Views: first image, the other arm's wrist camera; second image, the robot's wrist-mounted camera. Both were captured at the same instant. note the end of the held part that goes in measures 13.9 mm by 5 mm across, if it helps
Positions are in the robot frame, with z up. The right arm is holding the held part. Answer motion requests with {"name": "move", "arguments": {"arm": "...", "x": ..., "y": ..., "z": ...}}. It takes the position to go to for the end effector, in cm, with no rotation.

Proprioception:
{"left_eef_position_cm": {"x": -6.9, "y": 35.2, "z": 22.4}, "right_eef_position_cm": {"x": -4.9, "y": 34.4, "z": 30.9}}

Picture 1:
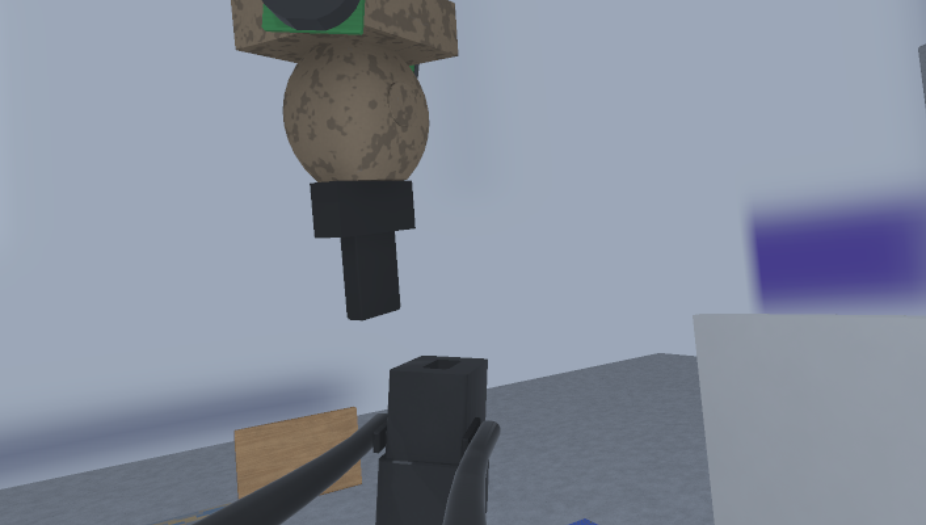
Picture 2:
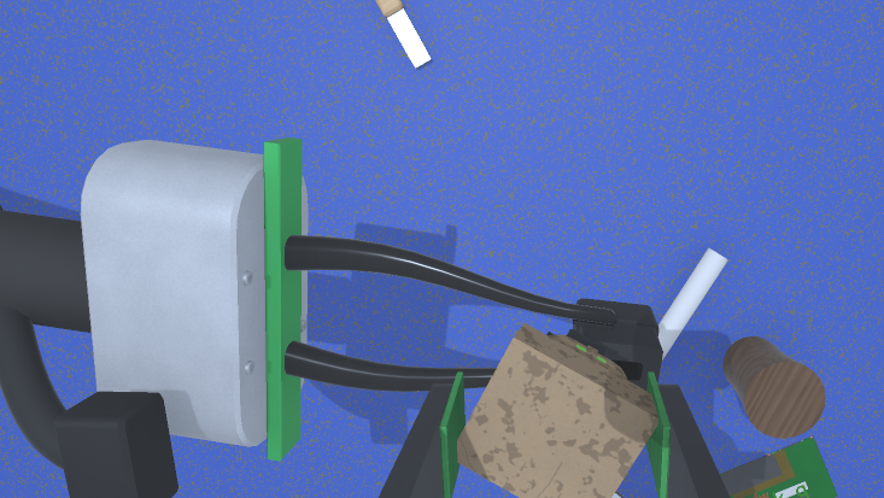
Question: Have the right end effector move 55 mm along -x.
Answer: {"name": "move", "arguments": {"arm": "right", "x": -10.4, "y": 34.4, "z": 30.9}}
